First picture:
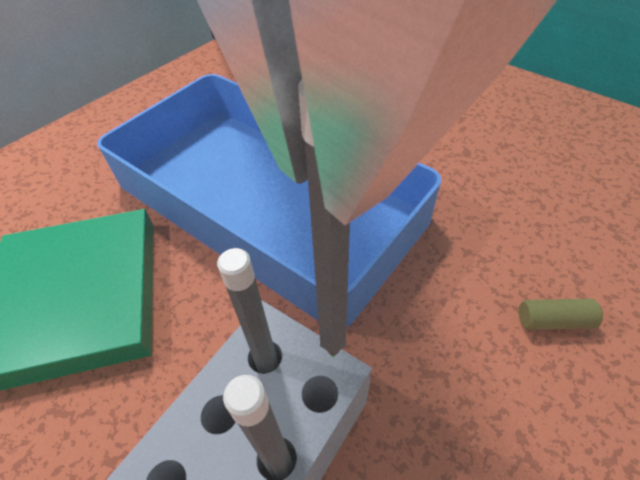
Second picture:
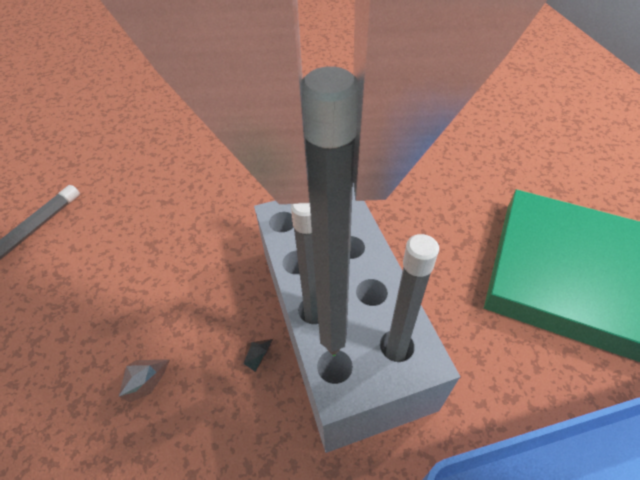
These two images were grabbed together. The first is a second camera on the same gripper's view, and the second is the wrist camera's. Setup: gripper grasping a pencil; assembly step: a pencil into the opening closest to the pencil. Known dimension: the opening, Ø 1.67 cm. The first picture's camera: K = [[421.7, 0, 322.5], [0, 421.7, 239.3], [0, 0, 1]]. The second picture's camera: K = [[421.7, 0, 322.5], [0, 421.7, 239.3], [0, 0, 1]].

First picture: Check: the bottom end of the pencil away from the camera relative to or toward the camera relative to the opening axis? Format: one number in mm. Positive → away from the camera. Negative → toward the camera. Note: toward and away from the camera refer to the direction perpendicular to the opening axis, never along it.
4.1
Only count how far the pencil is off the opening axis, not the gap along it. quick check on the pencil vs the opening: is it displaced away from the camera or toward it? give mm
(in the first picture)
away from the camera, 4.1 mm
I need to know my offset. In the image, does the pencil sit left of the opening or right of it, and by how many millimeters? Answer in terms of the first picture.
Right of it, 6.5 mm
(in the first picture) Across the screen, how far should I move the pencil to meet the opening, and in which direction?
6.5 mm to the left
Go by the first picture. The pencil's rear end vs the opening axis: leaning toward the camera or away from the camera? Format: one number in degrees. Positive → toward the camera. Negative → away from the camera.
0.0
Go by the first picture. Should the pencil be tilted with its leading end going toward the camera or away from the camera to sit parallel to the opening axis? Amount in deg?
0.0°
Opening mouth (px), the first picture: [319, 393]
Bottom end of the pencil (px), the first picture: [333, 356]
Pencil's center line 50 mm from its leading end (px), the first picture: [332, 289]
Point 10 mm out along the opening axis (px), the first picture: [319, 385]
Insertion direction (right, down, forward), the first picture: [0.03, 0.62, 0.78]
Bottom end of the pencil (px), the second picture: [333, 354]
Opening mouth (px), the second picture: [334, 366]
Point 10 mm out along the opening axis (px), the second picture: [334, 357]
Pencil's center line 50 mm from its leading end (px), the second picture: [332, 287]
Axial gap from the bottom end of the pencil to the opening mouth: 30.8 mm
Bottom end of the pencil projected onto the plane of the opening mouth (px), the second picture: [334, 382]
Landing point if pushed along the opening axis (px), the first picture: [333, 383]
